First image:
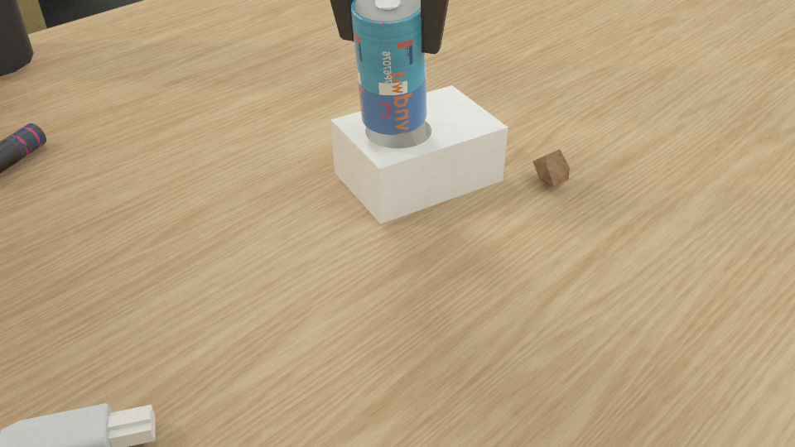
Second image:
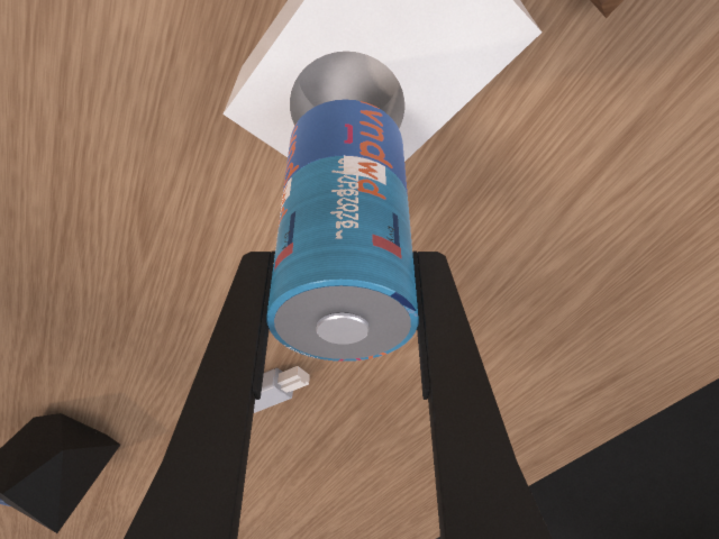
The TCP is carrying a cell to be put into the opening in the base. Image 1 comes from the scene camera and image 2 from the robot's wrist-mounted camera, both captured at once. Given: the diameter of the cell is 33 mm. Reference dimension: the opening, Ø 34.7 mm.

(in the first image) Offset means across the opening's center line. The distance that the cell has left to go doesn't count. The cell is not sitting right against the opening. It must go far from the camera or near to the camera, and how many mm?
Far from the camera, by 5.6 mm.

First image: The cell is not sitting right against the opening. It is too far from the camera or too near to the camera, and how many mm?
Too near to the camera, by 5.6 mm.

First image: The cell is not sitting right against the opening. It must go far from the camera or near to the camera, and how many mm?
Far from the camera, by 5.6 mm.

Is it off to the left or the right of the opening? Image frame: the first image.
left

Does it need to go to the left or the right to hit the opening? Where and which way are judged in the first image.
right

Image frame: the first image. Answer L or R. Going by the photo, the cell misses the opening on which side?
L

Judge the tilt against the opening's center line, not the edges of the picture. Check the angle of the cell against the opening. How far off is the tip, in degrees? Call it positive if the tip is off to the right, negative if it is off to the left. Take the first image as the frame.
+2°

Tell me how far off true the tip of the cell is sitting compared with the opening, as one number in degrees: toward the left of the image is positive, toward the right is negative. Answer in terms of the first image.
-2°

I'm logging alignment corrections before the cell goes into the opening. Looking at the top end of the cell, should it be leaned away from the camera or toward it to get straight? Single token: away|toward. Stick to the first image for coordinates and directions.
away

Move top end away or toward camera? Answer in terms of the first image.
away
